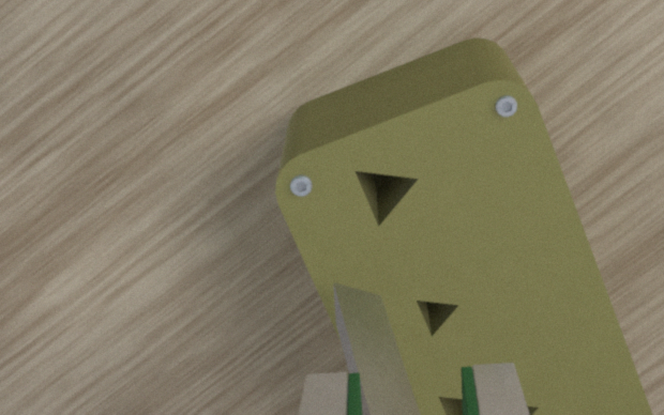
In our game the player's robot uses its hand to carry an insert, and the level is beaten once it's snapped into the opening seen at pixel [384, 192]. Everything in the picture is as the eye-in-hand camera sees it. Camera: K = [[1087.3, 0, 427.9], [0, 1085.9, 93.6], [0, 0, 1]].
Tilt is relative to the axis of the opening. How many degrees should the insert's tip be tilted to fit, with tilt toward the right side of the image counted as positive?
10°

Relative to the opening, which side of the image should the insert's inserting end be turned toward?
Right

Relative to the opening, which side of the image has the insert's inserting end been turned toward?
Left

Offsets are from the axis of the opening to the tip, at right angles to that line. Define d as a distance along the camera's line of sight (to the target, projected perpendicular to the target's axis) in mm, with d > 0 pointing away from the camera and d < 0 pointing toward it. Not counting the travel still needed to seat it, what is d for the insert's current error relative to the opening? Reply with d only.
15.7

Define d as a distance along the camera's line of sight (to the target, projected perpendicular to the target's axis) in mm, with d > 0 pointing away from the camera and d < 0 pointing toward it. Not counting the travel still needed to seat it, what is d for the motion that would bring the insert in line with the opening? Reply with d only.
-15.7

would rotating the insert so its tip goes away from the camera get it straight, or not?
yes

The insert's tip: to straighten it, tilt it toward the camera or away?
Away, by 15°.

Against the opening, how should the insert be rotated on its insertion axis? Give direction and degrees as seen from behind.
Anticlockwise 18°

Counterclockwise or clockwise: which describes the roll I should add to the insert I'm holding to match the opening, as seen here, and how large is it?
Counterclockwise, 18°.

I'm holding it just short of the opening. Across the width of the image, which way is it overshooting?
To the left.

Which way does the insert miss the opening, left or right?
left
